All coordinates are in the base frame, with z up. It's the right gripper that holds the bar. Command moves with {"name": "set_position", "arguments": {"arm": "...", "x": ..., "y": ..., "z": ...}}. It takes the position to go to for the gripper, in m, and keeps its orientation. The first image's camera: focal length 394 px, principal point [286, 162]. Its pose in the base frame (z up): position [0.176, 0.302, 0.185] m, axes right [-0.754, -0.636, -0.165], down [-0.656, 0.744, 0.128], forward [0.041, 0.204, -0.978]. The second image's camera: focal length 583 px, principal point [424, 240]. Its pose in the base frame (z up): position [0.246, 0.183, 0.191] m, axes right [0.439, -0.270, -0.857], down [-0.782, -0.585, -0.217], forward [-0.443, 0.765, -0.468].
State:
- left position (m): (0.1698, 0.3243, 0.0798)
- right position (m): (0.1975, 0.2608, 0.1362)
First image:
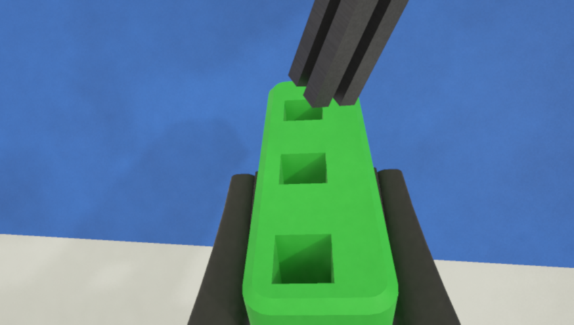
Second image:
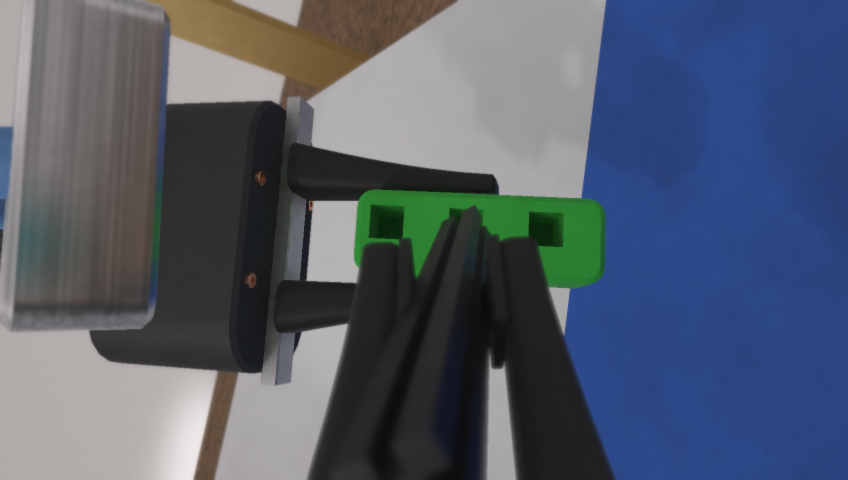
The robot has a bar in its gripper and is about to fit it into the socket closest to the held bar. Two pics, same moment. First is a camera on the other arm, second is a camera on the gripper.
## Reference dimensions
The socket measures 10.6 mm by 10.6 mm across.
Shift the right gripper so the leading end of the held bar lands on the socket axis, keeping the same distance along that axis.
{"name": "set_position", "arguments": {"arm": "right", "x": 0.2006, "y": 0.2638, "z": 0.1368}}
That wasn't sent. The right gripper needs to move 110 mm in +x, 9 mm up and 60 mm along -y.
{"name": "set_position", "arguments": {"arm": "right", "x": 0.3075, "y": 0.2008, "z": 0.1452}}
